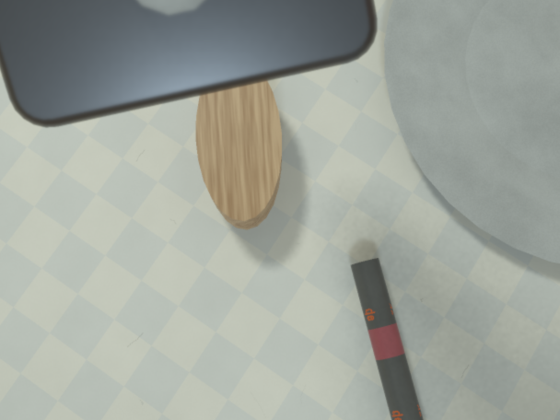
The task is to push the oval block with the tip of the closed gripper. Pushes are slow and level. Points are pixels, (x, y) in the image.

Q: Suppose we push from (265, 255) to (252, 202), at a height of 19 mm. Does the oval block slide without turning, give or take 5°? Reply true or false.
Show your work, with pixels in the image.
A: In the image, it goes mostly up.
The center of mass is at (240, 143).
The push's line passes through the center of mass.
Pushing up, through the center of mass, slides it with almost no turn.
Answer: true
